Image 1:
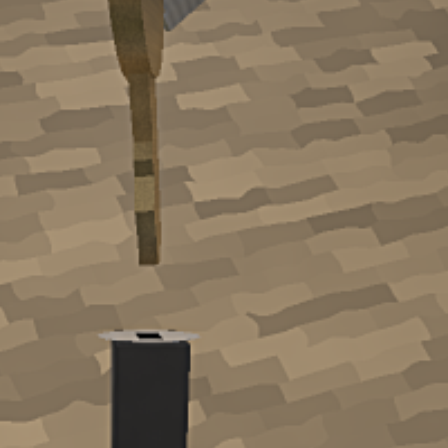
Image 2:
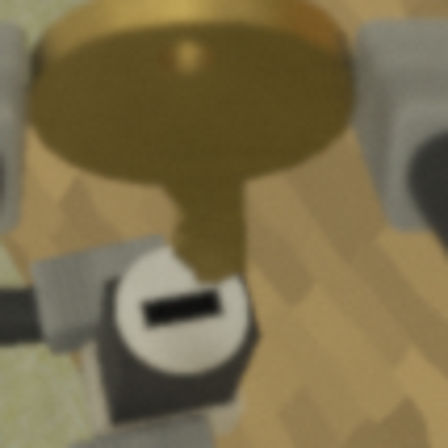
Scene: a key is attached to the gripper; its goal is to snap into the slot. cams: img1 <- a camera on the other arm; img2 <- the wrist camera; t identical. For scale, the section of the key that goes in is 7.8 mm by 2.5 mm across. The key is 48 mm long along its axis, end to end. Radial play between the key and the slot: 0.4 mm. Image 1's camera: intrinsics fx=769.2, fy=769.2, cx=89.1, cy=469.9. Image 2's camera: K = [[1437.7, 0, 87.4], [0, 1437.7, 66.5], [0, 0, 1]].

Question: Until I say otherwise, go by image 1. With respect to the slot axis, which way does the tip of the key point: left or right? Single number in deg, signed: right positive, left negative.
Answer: +4

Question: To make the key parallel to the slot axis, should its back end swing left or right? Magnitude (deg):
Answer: Right, 4°

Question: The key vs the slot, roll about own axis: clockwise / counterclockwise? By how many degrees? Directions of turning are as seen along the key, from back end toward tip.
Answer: Clockwise, 11°

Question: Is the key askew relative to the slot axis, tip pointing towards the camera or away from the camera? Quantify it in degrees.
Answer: Away, 8°

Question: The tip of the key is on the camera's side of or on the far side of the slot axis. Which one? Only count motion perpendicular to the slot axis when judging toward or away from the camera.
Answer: Far side

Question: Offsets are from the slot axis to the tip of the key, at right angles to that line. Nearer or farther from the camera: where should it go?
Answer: nearer
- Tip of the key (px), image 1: [149, 263]
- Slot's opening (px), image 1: [148, 335]
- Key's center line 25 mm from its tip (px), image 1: [140, 52]
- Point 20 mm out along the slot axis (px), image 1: [152, 178]
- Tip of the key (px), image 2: [208, 273]
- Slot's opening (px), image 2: [182, 308]
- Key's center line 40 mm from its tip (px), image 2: [186, 58]
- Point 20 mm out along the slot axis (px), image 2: [202, 234]
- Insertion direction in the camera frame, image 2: [-0.04, 0.49, 0.87]
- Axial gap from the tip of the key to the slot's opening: 9 mm
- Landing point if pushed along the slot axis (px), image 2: [198, 306]
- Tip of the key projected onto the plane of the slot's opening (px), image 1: [148, 334]
